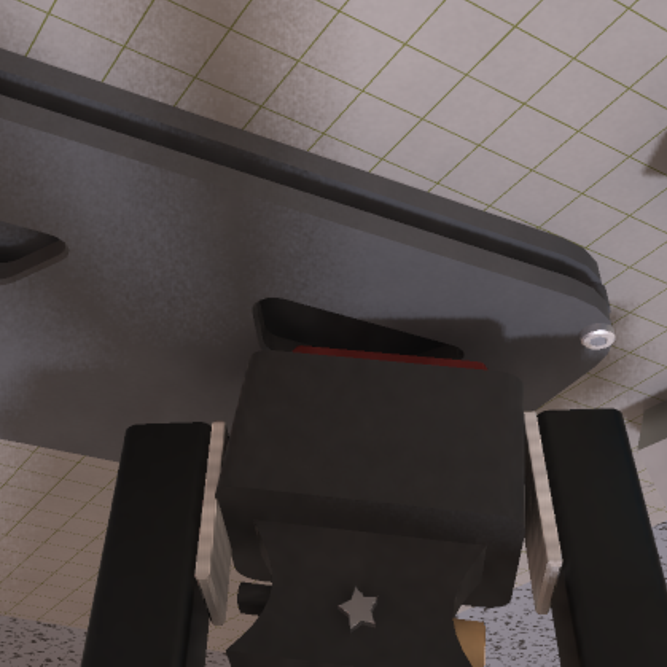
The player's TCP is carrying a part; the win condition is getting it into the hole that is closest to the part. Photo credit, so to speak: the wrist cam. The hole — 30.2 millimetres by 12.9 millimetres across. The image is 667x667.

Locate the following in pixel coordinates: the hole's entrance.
(348, 347)

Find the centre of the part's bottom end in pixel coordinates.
(389, 372)

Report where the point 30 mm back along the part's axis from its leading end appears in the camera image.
(362, 606)

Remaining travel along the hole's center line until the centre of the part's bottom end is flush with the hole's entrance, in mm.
2.0 mm

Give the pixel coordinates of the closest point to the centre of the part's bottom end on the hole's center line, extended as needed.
(348, 360)

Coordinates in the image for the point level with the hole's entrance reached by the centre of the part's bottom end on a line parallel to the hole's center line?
(389, 359)

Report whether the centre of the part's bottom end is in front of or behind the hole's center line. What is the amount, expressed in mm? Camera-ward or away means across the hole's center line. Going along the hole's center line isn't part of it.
Behind, 3.3 mm

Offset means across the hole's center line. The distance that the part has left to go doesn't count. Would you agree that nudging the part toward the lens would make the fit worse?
No

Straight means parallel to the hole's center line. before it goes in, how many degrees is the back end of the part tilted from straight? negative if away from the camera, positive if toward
+3°

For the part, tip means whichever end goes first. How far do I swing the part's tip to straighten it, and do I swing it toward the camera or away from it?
3°, toward the camera

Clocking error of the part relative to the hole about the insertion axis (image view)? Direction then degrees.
CCW 29 deg

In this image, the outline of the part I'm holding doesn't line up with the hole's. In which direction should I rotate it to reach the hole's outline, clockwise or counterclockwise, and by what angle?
Clockwise, 29°.

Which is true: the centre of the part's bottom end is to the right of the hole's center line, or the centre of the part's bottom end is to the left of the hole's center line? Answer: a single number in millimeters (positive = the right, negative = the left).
5.6

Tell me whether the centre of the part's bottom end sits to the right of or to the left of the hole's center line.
Right

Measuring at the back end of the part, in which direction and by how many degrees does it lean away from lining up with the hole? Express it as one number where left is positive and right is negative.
+7°
